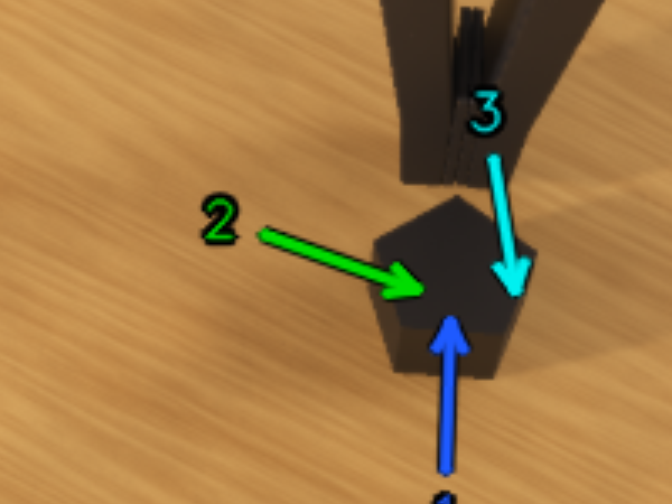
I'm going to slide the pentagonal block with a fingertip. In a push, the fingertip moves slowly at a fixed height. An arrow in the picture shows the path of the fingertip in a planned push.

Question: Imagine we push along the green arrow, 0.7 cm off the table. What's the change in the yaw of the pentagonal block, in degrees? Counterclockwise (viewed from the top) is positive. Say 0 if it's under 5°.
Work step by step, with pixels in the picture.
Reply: The push goes from (264, 234) to (416, 289).
In the picture, it goes mostly right.
The center of mass is at (450, 292). Projected to the push's height, it's at (448, 300).
The push's line passes through the center of mass.
Pushing right, through the center of mass, slides it with almost no turn.
Answer: 0
